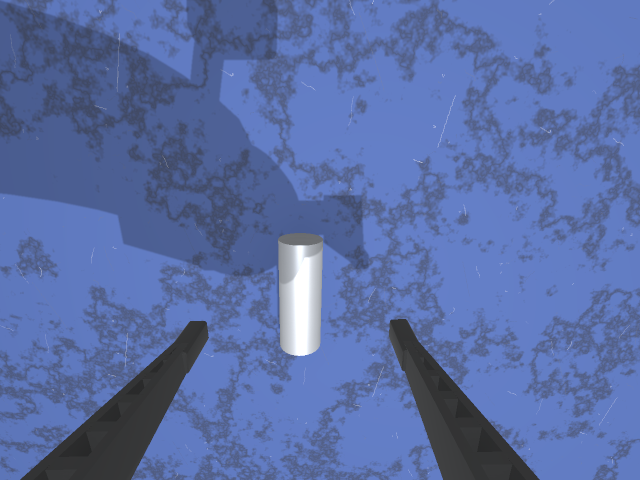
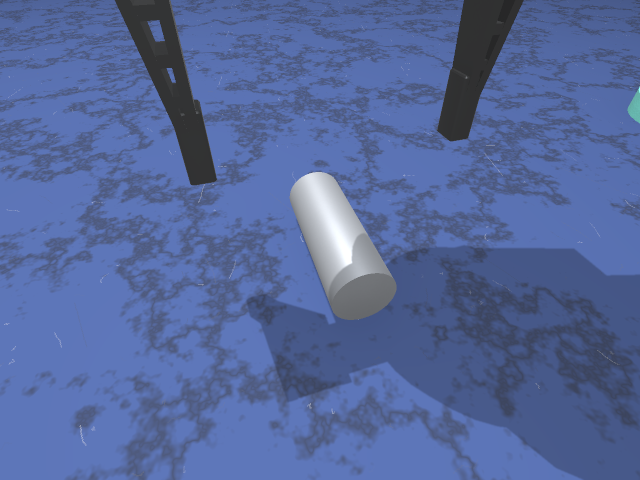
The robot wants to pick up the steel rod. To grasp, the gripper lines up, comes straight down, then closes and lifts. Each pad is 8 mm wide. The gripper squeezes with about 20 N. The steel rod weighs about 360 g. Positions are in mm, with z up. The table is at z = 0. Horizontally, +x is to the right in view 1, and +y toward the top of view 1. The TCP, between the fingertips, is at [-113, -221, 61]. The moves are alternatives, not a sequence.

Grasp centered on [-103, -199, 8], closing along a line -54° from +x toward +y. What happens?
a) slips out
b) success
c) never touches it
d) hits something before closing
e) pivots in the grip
a

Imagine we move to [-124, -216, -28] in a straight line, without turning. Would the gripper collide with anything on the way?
Yes

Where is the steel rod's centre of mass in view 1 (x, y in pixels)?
[300, 293]
